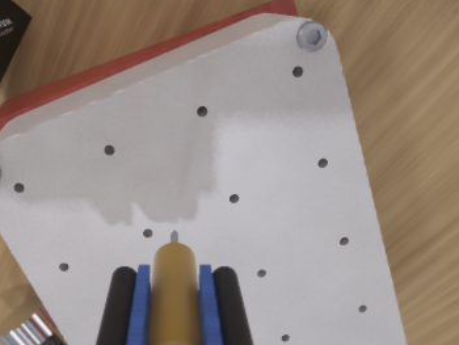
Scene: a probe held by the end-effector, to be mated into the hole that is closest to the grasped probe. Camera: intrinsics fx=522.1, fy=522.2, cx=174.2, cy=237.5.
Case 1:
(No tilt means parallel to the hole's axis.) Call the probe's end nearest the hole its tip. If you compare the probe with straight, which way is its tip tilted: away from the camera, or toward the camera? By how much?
Away from the camera, 3 degrees
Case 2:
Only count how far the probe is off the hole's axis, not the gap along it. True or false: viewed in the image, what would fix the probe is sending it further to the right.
False
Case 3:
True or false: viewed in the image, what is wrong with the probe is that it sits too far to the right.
True
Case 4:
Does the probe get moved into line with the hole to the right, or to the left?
left
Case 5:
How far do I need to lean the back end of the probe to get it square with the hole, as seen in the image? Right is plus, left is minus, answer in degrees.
5°
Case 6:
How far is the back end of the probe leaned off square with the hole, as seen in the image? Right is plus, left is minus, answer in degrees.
-5°
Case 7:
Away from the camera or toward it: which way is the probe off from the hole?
toward
